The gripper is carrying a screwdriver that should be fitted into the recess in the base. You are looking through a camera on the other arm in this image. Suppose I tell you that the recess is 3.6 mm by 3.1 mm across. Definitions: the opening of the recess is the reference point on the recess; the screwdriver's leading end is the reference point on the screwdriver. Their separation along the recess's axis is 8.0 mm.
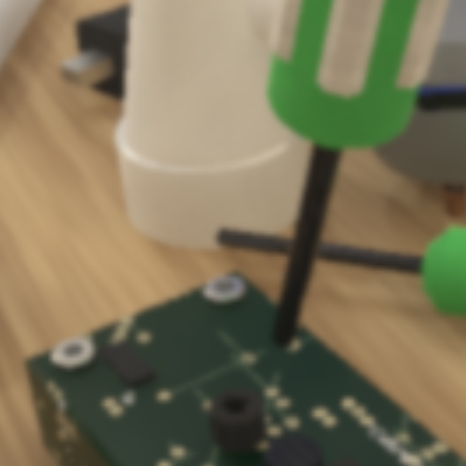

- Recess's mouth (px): (236, 404)
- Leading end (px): (283, 339)
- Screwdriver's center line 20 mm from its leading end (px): (309, 227)
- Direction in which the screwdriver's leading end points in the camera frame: [-0.06, 0.63, 0.77]
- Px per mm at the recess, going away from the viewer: 5.4
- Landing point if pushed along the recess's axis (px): (287, 391)
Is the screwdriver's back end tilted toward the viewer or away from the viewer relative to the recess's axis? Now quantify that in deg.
18 deg toward
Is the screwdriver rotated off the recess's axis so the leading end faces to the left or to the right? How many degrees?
10 deg left
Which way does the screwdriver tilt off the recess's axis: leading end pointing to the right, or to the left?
Left
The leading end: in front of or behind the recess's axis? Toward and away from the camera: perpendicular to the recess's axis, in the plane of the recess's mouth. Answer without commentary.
Behind
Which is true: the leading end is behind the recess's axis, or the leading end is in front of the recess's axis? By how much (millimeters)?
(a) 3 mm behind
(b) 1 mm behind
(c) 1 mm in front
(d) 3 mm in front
b
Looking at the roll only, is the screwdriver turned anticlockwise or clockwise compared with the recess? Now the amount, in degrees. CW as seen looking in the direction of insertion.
Hard to tell from this view: probably between 6 deg clockwise and 43 deg anticlockwise. A closer look or another angle would help.
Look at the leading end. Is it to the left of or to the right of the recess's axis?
Right
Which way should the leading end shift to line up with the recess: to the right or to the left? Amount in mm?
6 mm left
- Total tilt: 20 deg
